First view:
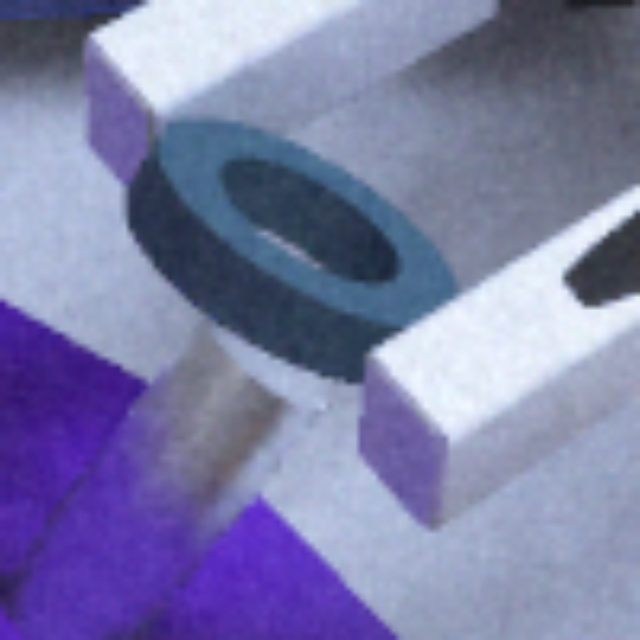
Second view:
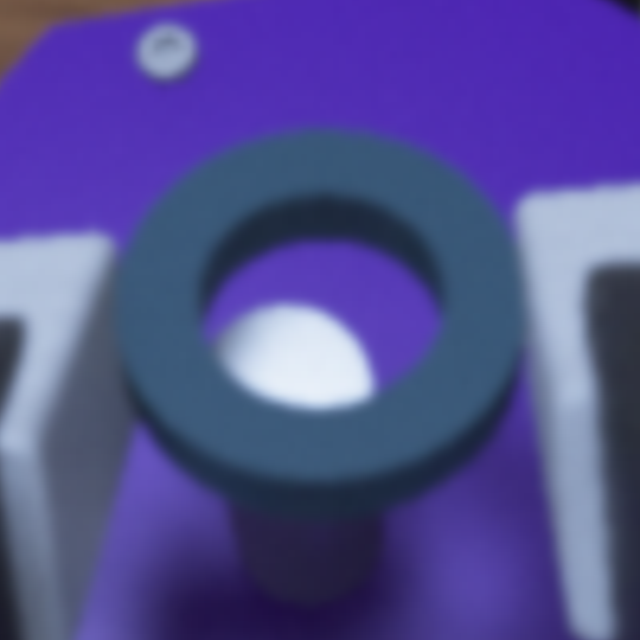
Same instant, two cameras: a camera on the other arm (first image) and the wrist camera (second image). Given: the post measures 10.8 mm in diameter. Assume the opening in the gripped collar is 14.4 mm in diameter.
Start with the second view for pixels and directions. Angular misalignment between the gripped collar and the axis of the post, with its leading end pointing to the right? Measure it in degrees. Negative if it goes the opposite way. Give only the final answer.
-4

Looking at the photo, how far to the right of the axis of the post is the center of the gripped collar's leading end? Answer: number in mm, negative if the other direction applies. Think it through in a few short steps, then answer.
Leading end at (323, 341), post at (280, 387)
Gap along the axis ≈ 4.6 mm
Pushed straight on, it lands at (328, 372)
Its miss has a component of 50.0 px to the right
Scale that way ≈ 16.2 px/mm
Offset = 50.0 / 16.2 = 3.1 mm
So: +3.1

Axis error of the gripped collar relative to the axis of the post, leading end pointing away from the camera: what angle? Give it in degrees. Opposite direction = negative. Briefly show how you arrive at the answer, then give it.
If it were straight, the gripped collar would be seen about 24° from end-on
It's seen about 32° from end-on
Its back end leans 32 - 24 = 8° further from the camera, so its leading end points nearer to the camera
So: -8
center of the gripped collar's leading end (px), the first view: (273, 279)
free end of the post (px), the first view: (267, 357)
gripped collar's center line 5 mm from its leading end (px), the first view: (308, 222)
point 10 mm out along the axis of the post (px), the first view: (352, 250)
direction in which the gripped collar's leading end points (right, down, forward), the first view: [-0.52, 0.80, 0.29]
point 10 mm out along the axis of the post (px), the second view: (265, 319)
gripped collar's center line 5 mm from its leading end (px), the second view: (321, 296)
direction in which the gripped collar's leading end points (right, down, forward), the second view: [0.00, 0.60, 0.80]
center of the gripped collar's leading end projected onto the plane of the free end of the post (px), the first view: (235, 328)
